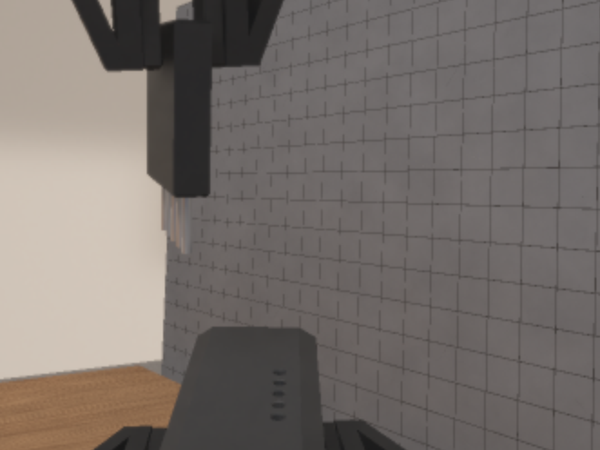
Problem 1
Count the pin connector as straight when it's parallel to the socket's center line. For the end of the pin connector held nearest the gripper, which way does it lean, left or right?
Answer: right
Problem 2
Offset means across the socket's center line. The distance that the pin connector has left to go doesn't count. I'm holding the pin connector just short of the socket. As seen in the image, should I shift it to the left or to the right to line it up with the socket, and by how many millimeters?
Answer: To the right, 10.8 mm
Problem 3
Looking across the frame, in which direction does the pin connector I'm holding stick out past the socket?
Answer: To the left.
